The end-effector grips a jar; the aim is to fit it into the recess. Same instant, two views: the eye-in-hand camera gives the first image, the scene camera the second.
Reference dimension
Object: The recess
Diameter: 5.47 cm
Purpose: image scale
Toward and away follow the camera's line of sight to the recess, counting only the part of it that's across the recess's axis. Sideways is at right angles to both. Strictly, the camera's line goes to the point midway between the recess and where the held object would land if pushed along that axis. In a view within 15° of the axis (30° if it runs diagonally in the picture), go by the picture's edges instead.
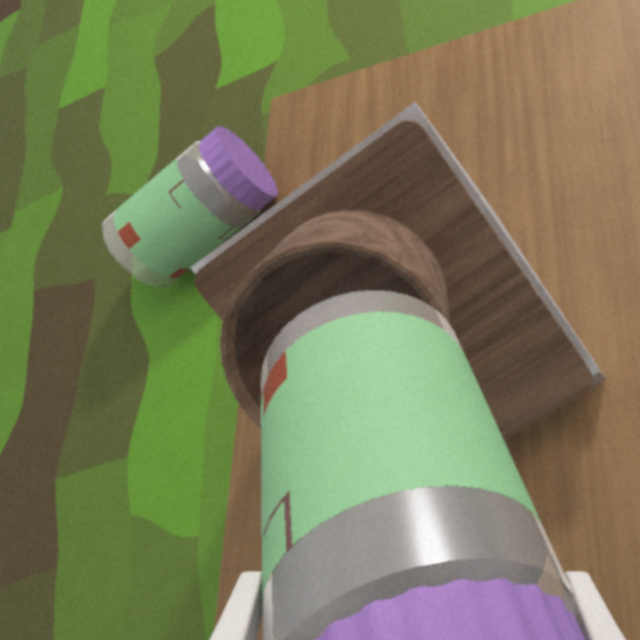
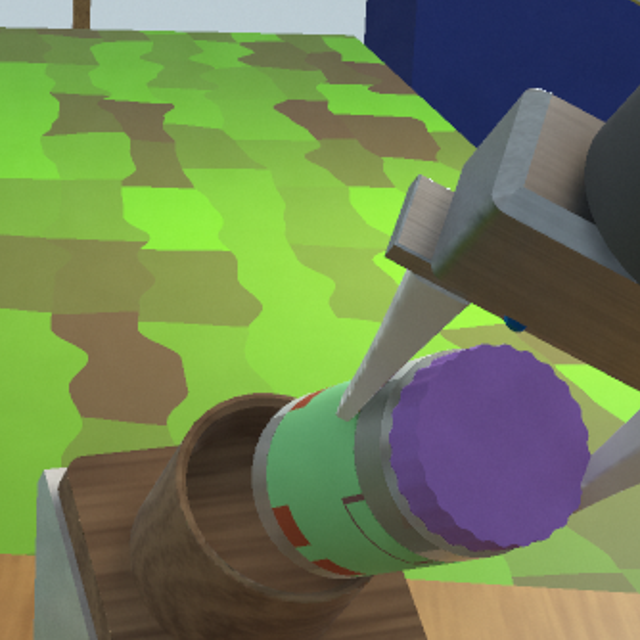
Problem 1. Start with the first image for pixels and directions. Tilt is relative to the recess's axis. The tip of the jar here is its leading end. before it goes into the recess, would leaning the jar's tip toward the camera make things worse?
yes
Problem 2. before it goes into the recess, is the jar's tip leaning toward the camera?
yes
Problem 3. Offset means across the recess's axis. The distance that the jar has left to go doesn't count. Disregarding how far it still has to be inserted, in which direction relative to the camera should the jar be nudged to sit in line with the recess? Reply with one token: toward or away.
away
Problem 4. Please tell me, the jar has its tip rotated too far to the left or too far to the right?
Too far to the left.
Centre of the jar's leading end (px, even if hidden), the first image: (362,369)
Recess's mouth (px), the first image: (335,355)
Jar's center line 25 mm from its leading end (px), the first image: (379,447)
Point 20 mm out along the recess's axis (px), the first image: (321,390)
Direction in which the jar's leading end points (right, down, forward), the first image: [-0.19, -0.50, 0.85]
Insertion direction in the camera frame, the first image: [0.06, -0.25, 0.97]
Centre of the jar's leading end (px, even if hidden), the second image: (331,485)
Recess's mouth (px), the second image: (287,494)
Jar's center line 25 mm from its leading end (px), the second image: (380,473)
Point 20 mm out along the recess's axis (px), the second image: (313,458)
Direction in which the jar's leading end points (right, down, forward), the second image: [-0.38, 0.24, 0.89]
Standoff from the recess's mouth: 11 mm
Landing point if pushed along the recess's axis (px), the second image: (317,503)
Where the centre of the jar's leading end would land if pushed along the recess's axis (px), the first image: (366,351)
